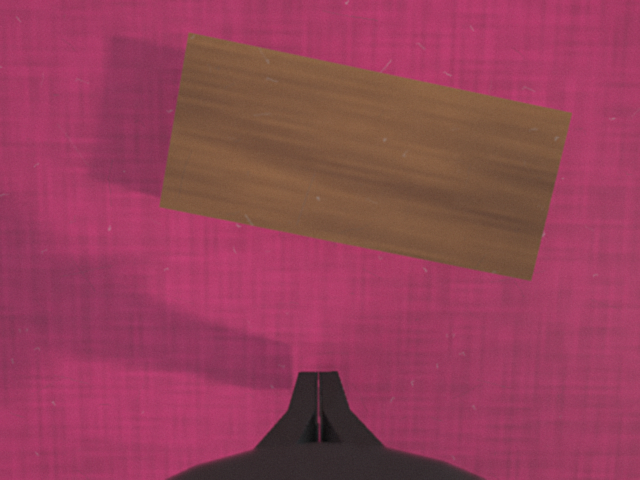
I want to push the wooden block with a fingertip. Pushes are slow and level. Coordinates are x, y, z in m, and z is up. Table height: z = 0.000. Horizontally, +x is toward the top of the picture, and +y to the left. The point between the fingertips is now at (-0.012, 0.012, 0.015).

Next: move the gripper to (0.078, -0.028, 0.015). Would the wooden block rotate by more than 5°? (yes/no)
yes

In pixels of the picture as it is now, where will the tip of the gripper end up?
(442, 123)

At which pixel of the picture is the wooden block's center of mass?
(359, 165)
